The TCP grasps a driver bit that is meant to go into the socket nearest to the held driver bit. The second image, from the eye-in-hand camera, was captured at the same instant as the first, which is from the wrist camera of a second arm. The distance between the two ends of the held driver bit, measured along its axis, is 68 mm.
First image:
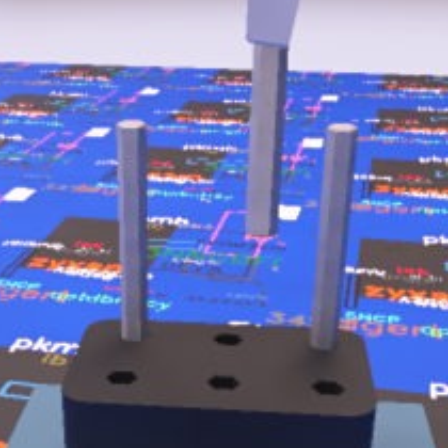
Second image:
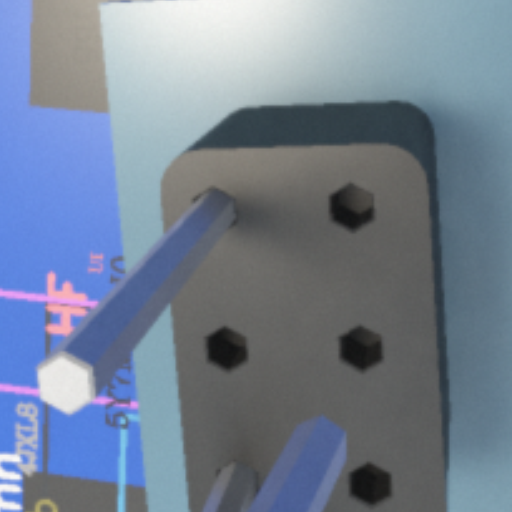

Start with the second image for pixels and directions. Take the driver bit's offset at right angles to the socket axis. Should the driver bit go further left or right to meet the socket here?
right
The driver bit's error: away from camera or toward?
Toward the camera.
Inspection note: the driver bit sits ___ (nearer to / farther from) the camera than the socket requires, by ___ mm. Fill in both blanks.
Nearer to, 7 mm
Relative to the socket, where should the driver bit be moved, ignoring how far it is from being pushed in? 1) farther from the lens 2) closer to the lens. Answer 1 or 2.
1
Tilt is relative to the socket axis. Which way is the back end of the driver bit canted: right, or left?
It's canted left.
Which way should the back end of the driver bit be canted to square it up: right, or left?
It should be canted right.
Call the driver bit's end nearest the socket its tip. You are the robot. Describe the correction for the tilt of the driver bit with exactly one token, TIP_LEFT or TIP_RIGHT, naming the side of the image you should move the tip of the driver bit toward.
TIP_LEFT
